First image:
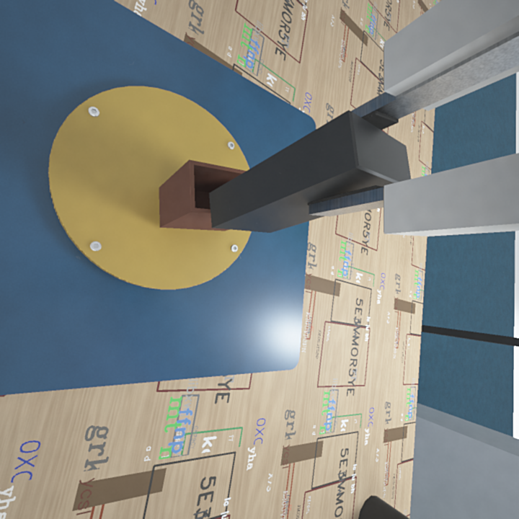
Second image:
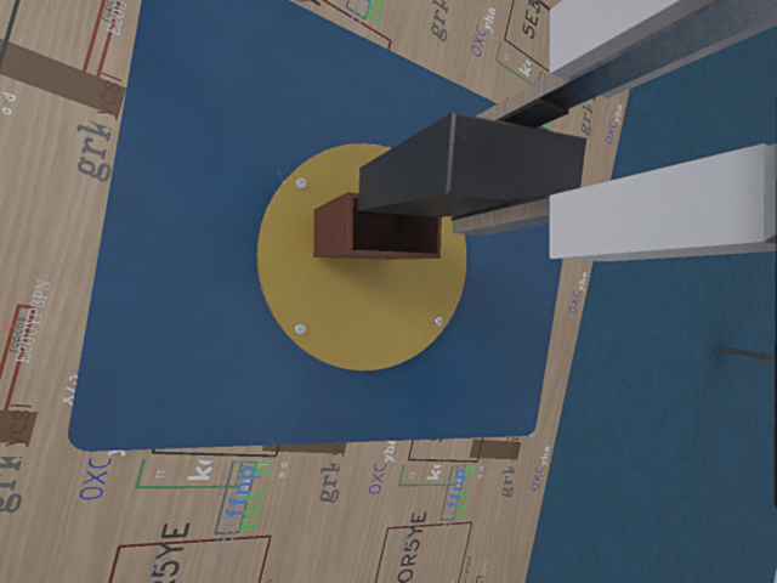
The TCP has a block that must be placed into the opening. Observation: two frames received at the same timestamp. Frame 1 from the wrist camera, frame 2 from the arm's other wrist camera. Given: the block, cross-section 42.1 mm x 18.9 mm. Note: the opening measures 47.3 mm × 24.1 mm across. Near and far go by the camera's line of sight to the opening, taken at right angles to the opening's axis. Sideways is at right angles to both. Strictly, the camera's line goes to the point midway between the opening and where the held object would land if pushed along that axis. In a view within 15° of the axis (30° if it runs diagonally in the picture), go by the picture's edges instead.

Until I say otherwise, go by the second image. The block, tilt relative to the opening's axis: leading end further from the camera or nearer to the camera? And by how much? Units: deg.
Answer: Further, 7.8°

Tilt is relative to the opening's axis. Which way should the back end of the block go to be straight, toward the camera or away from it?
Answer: Away from the camera, by 7.8°.

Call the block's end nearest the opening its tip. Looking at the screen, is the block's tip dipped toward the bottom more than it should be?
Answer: No

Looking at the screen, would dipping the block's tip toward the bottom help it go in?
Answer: Yes

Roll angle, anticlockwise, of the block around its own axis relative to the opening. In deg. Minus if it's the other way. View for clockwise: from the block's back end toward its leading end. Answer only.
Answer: 0.0
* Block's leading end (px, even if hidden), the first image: [241, 214]
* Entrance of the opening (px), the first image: [232, 191]
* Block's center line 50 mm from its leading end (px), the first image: [308, 186]
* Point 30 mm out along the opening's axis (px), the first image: [260, 177]
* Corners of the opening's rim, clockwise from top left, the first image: [193, 164], [263, 177], [265, 214], [194, 207]
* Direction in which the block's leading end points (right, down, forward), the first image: [-0.65, 0.14, 0.75]
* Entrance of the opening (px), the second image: [397, 227]
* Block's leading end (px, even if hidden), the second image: [401, 193]
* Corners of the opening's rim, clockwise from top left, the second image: [353, 197], [438, 207], [437, 253], [352, 249]
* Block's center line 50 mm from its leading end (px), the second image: [454, 180]
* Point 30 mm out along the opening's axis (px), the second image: [430, 221]
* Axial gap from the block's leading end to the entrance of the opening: 6.6 mm
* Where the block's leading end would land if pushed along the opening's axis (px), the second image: [395, 196]
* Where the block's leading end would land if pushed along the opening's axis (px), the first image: [235, 216]

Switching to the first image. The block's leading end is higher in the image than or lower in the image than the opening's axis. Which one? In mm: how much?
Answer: Lower, 14.4 mm

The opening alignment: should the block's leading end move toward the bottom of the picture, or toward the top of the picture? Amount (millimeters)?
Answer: Up, 14.4 mm
